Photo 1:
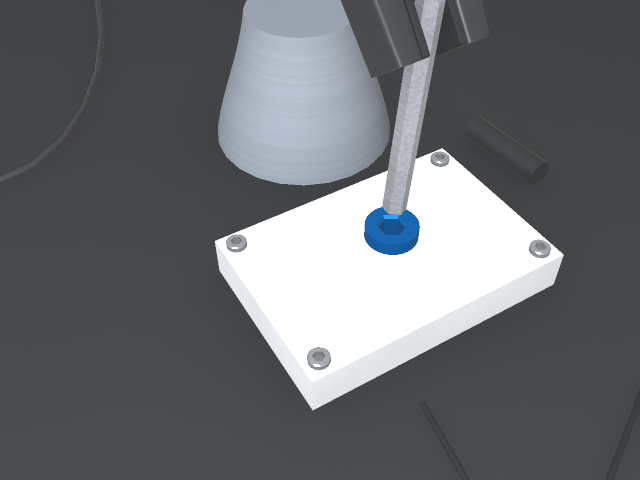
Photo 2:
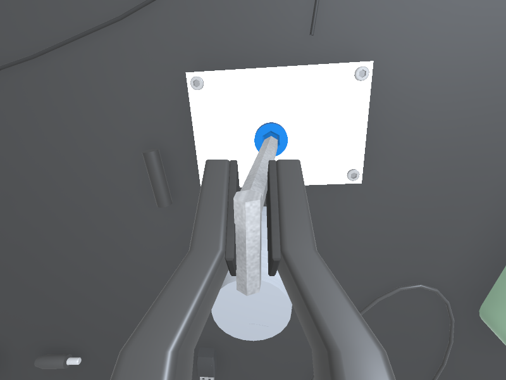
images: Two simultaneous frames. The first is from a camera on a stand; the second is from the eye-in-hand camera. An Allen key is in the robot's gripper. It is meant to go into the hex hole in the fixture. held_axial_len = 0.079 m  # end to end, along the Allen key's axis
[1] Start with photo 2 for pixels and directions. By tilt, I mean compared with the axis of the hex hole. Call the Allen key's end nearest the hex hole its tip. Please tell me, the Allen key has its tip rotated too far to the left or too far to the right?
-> Too far to the right.
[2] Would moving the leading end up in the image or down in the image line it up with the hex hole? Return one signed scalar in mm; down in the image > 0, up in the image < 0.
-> 0.0
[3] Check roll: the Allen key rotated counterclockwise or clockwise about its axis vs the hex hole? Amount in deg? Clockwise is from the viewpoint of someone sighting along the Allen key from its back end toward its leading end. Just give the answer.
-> clockwise, 3°
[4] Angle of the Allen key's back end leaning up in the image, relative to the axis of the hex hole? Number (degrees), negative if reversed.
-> -2
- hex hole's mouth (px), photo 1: (392,224)
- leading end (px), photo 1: (393,208)
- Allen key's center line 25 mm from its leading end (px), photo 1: (405,144)
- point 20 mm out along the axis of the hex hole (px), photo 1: (396,179)
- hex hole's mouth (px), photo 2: (271,140)
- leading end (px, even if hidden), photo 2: (271,143)
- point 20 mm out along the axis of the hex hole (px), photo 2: (271,148)
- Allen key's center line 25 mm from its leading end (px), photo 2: (266,156)
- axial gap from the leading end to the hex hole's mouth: 7.2 mm
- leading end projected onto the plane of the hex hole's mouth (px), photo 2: (270,140)
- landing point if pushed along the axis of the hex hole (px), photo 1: (392,224)
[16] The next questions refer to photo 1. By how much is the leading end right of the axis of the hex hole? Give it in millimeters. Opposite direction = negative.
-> +0.1
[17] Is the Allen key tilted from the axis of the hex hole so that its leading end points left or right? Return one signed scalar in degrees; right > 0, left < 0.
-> -4
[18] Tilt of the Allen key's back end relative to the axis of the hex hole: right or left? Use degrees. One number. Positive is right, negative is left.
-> +4
